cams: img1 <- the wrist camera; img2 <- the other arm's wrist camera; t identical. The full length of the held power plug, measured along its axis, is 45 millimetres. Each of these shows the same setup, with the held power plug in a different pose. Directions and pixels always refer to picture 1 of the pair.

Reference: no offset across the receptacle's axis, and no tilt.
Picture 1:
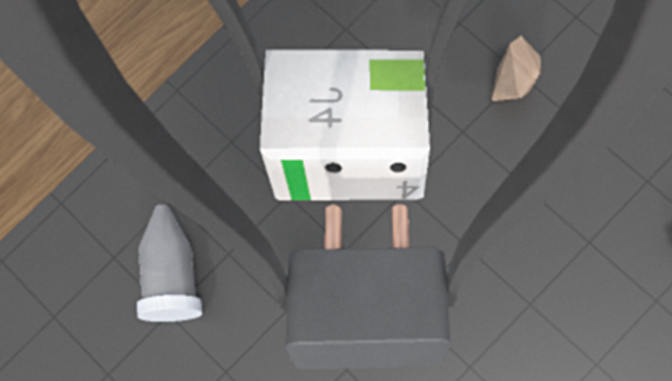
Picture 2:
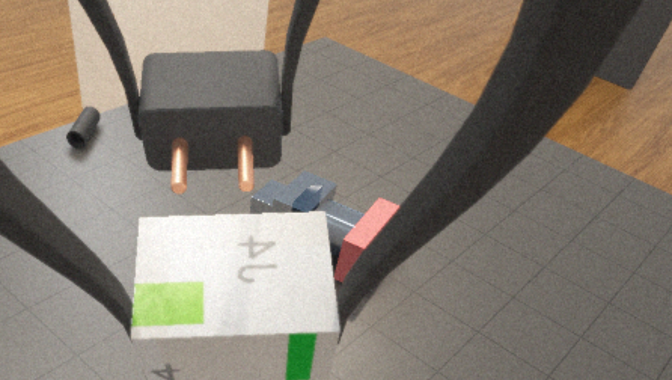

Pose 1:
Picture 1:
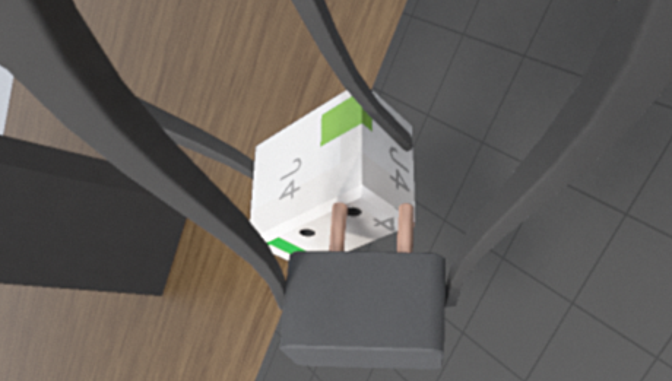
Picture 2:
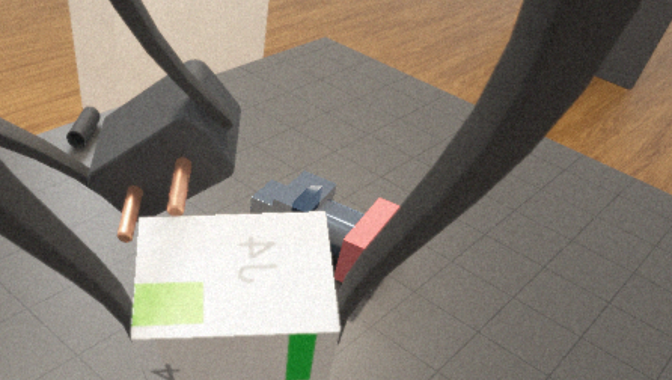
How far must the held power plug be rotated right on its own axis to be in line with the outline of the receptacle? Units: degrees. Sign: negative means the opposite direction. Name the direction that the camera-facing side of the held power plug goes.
-35

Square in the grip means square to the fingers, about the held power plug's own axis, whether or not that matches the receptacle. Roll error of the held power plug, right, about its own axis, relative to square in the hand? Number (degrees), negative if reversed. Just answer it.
-4

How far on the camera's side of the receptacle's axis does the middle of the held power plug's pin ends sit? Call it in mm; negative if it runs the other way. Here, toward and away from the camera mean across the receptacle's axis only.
11.6

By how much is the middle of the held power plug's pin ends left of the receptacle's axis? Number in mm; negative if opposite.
-12.7
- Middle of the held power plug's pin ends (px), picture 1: (373, 205)

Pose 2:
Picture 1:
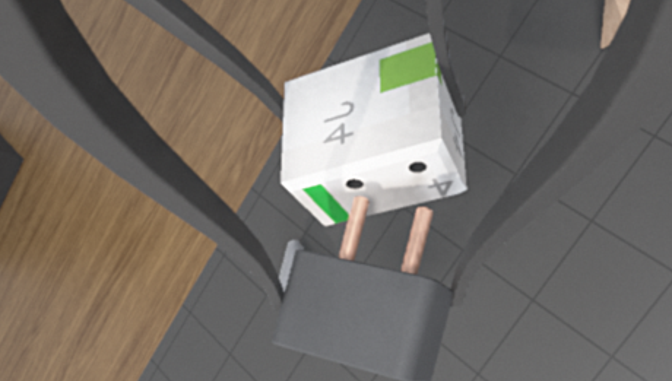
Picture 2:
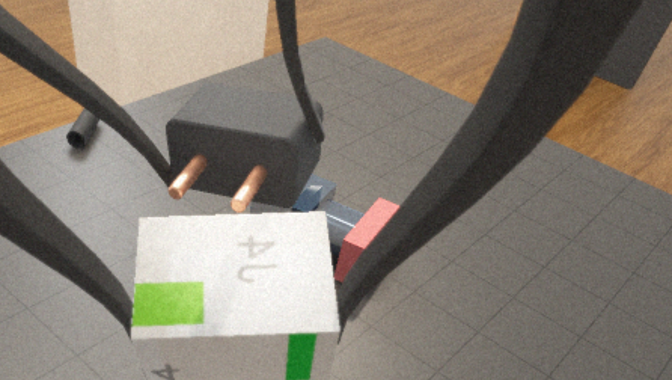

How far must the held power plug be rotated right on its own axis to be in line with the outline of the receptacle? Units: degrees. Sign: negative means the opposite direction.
-3

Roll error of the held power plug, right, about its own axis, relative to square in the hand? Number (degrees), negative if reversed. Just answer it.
-23

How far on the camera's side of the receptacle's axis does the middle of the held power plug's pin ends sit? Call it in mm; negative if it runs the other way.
0.8

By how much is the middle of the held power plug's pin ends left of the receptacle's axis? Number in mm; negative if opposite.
-1.9
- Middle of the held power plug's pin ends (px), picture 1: (393, 203)

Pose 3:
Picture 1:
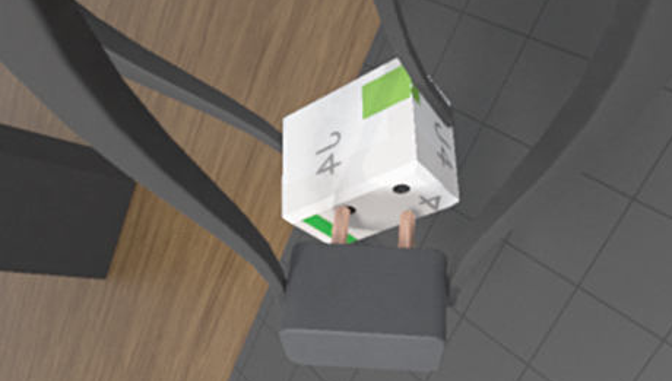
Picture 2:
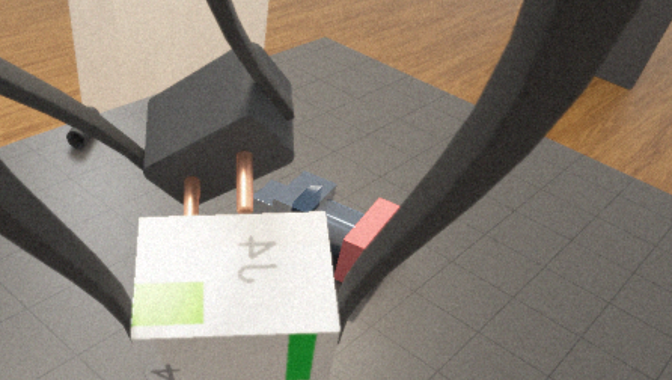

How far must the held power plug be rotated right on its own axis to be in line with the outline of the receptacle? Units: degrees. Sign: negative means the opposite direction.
-34

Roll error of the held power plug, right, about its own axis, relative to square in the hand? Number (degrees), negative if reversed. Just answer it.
0

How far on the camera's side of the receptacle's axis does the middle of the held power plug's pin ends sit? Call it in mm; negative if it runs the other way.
-2.3

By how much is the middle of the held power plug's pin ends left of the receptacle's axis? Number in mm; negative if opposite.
-0.3
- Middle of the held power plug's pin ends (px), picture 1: (375, 211)

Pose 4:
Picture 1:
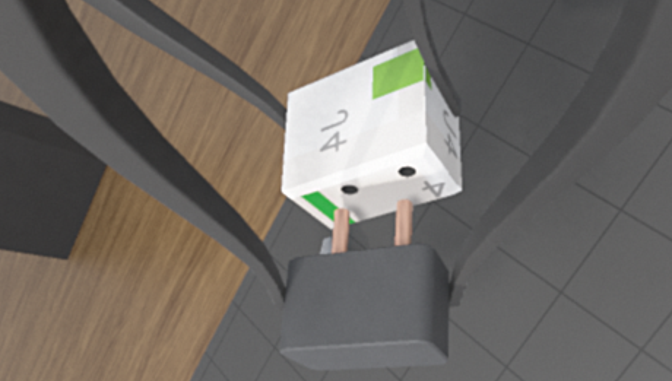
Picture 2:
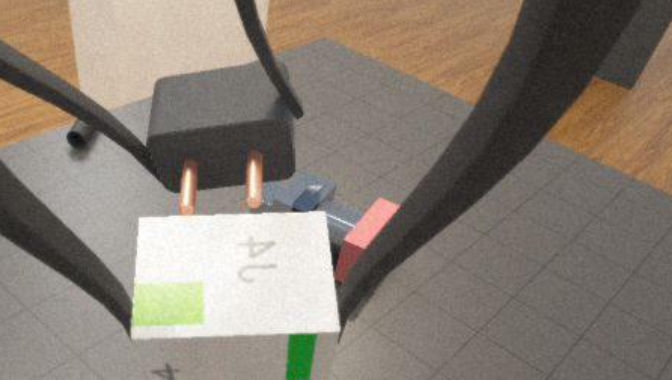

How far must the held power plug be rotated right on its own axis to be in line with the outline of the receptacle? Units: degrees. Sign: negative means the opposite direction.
-10

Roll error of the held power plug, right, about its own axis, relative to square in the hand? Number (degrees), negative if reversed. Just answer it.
-21

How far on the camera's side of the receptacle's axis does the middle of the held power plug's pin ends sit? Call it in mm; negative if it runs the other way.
-1.7

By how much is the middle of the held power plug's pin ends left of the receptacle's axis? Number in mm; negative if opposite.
1.2
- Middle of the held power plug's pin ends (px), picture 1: (373, 206)

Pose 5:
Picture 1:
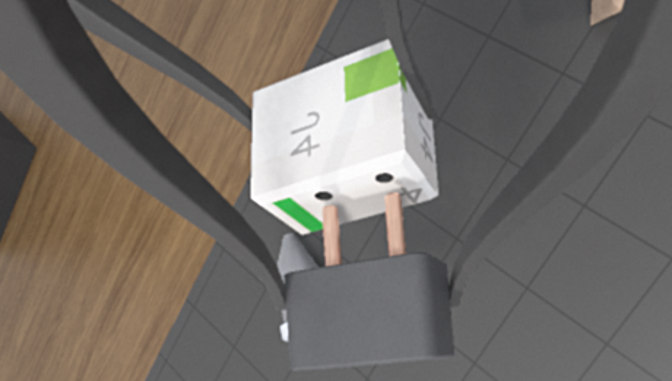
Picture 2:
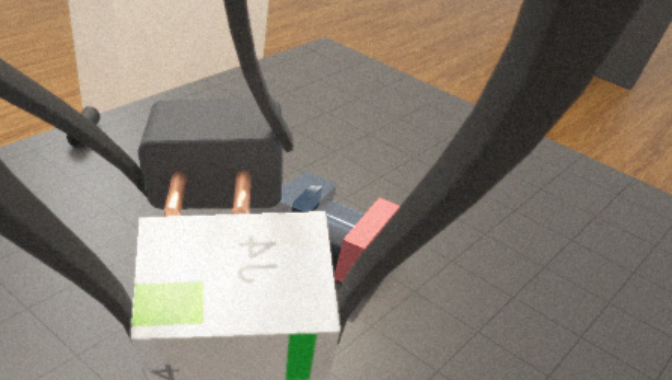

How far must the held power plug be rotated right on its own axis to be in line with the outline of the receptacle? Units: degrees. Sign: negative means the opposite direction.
-2

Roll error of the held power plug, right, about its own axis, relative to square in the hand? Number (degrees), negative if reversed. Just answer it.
-23

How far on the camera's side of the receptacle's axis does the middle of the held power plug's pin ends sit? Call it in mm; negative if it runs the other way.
0.5

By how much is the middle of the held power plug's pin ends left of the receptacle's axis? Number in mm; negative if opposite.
-1.8
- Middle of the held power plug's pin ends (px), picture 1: (360, 201)
